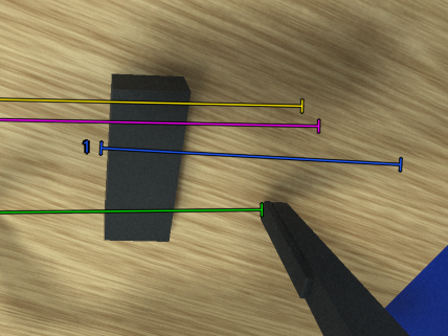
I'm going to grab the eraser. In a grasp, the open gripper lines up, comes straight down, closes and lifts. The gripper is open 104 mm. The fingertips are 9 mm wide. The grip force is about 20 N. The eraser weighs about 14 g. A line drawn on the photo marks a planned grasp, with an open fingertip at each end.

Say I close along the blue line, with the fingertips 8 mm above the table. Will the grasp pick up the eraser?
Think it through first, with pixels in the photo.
Open fingertips: (101, 148) and (400, 164)
Way in: clear.
The fingers overlap it by 5 mm from their tips.
Width at the pads: 28 mm
Once gripped, the pads press on it about 15° from head-on.
Weight: about 14 g
Center of mass: (142, 162), 6 mm horizontally from the middle of where it's gripped
The pads can hold that.
Answer: Yes
